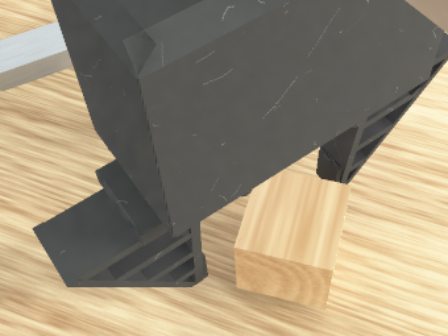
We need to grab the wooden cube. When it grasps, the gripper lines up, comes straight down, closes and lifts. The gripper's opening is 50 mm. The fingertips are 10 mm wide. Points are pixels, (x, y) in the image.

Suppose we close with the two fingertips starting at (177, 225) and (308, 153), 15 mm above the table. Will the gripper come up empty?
Yes.
